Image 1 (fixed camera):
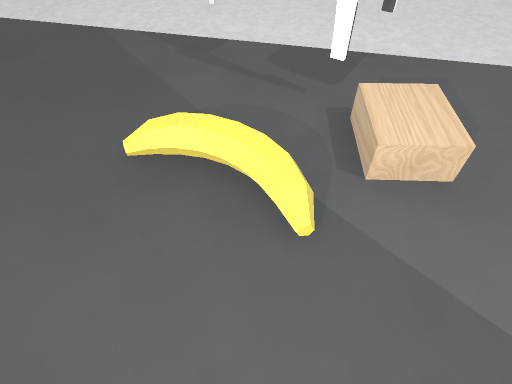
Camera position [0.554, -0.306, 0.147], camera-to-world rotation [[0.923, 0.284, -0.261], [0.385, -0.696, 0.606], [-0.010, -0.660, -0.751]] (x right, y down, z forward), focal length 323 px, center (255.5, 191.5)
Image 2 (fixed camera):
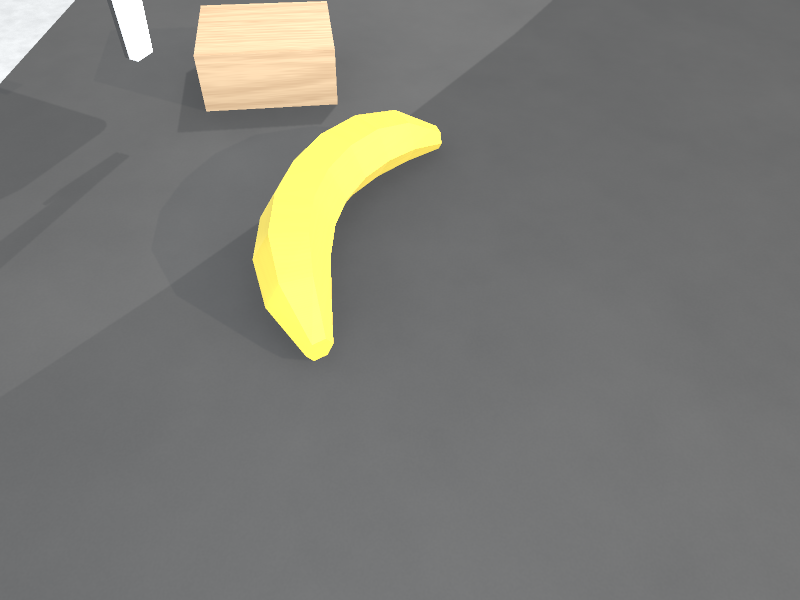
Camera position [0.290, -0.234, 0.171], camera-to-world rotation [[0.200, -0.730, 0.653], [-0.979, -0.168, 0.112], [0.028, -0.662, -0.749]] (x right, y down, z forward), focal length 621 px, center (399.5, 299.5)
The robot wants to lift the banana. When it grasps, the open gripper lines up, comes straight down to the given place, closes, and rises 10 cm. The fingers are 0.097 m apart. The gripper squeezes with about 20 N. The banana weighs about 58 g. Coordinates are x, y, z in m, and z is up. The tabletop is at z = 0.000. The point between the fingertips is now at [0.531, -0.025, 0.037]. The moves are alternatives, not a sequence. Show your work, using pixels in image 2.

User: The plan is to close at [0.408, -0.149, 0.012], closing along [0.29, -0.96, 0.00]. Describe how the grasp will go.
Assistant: Open fingertips: [51, 322] and [351, 305]
Their height above the table: 0.012 m
Way in: clear.
The fingers overlap it by 0.008 m from their tips.
They meet a corner or a slope.
That's too steep for friction to hold.
Answer: It slips out of the fingers as they lift.

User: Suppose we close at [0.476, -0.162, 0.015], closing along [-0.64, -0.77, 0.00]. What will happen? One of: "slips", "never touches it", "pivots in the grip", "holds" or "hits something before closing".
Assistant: Open fingertips: [244, 131] and [380, 256]
Their height above the table: 0.015 m
Way in: clear.
The fingers overlap it by 0.011 m from their tips.
They meet a corner or a slope.
That's too steep for friction to hold.
Answer: slips

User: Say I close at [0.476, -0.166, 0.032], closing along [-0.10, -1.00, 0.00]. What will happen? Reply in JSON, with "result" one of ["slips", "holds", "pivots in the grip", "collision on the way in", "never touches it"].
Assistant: Open fingertips: [194, 129] and [434, 180]
Their height above the table: 0.032 m
Way in: clear.
Between the pads: nothing. They close 0.006 m short of it.
Answer: {"result": "never touches it"}
